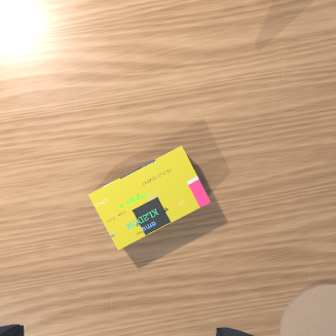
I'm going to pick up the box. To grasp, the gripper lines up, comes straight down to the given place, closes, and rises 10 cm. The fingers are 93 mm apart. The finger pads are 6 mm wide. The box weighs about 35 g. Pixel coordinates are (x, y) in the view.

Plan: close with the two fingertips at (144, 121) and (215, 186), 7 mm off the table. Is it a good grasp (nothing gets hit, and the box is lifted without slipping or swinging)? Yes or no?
No
